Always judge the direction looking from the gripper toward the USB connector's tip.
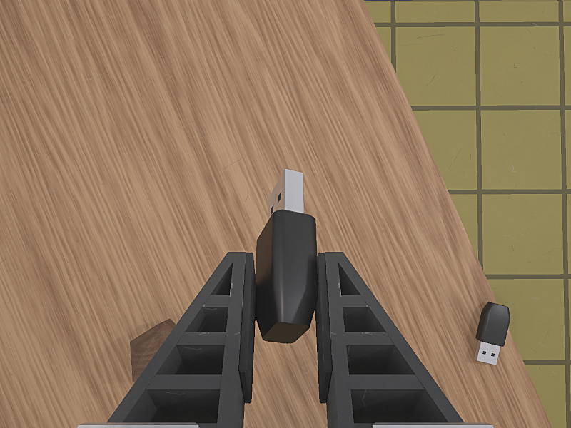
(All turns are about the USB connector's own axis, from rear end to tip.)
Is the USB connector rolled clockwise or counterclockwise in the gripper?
clockwise
